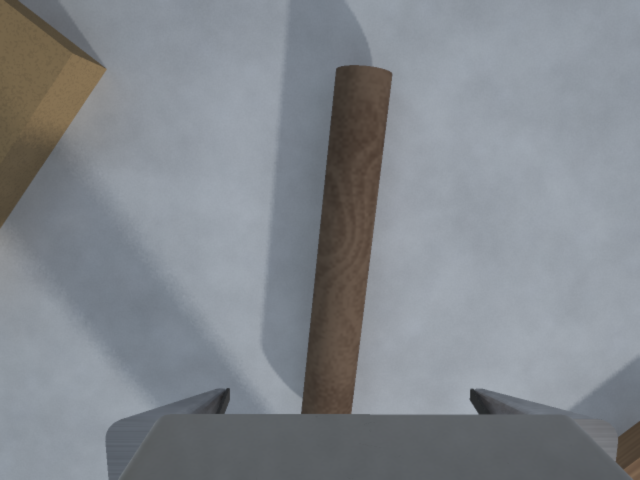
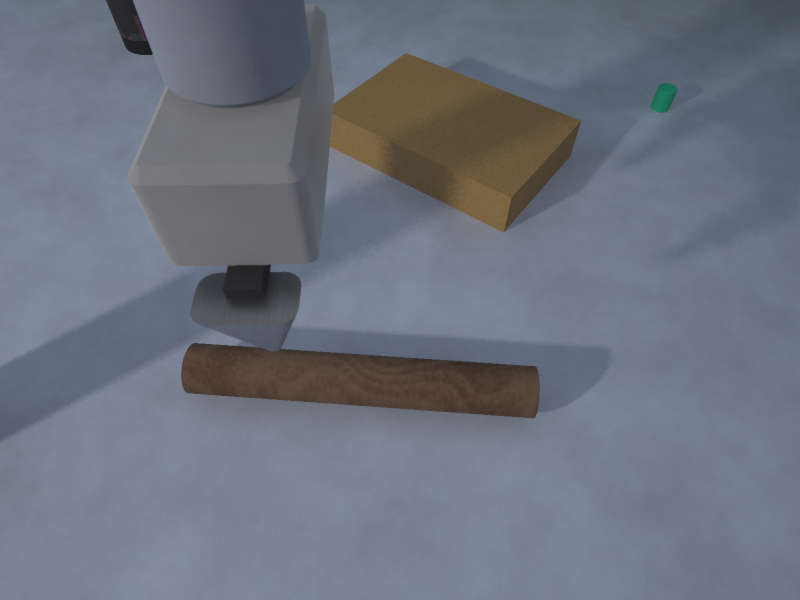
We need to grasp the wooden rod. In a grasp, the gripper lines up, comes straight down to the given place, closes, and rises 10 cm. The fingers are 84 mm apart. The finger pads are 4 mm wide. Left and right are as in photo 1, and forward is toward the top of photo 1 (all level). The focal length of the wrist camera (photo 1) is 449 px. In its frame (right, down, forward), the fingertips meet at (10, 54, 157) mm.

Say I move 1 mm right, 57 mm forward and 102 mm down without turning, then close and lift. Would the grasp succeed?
Yes.

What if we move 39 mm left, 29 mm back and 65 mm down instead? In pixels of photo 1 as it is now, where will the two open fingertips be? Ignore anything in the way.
(181, 383) and (348, 383)

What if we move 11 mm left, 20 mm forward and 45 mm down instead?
(223, 301) and (413, 301)

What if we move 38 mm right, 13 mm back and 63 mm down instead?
(332, 354) and (503, 354)

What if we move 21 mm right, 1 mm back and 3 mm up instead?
(290, 401) and (534, 401)

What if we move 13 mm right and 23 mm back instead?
(268, 453) and (502, 453)

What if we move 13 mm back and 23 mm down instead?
(242, 395) and (449, 395)

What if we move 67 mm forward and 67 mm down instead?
(253, 191) and (431, 191)
